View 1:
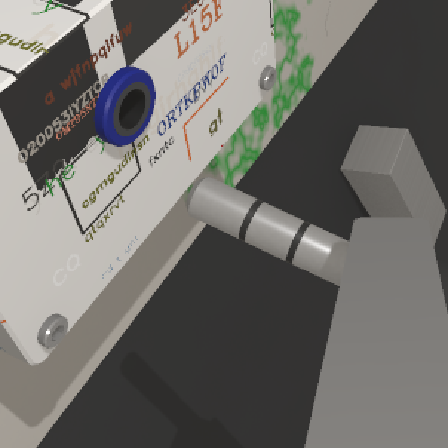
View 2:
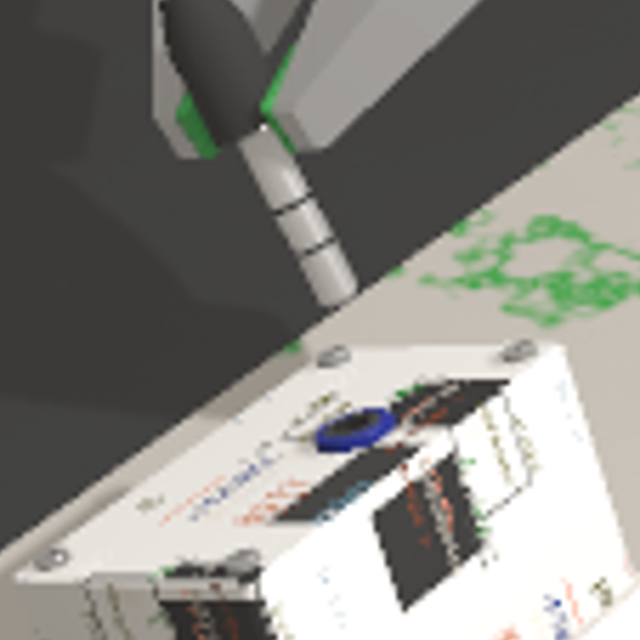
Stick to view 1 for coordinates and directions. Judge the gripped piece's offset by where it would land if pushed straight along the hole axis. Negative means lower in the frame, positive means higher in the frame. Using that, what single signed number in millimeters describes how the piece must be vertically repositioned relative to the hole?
+8 mm
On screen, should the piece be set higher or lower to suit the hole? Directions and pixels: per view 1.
higher
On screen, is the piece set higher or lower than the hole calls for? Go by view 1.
lower
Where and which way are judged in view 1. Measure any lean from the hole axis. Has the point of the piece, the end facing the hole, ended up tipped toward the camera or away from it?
Toward the camera
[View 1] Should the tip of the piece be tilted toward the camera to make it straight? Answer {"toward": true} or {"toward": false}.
{"toward": false}
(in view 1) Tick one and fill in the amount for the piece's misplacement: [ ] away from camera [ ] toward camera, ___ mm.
Toward camera, 3 mm
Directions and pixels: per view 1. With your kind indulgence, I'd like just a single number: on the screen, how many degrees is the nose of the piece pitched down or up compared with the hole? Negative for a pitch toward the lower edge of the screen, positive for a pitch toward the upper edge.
+3°
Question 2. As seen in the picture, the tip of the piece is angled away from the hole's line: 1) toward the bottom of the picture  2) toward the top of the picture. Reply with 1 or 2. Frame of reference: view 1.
2
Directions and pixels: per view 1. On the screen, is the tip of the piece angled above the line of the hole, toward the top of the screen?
Yes
